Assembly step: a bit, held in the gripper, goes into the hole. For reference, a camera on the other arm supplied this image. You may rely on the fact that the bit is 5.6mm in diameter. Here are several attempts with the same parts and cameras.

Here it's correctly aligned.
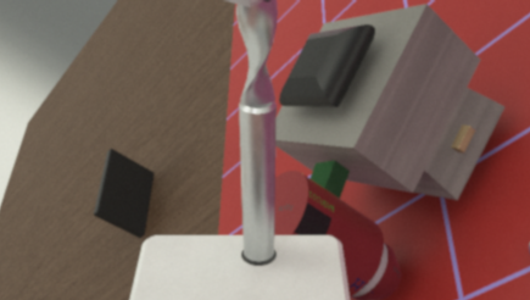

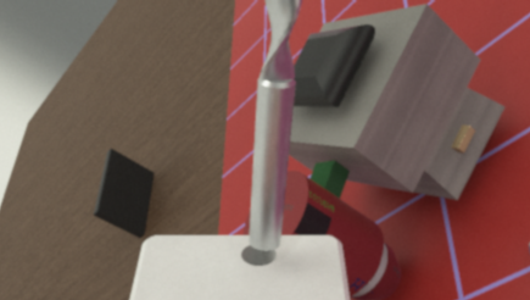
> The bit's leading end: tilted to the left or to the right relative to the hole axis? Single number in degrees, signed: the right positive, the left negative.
-4
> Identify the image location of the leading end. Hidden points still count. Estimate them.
(264, 244)
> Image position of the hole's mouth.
(258, 254)
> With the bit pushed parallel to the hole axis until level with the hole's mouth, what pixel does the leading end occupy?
(264, 260)
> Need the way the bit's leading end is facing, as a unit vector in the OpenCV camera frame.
[-0.06, 0.78, 0.62]
